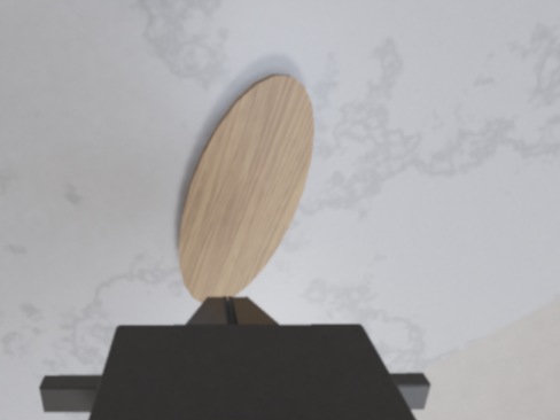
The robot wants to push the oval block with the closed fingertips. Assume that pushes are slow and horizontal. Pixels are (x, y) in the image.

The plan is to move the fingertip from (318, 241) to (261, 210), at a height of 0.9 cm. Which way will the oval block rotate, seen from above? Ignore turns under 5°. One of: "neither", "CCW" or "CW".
neither
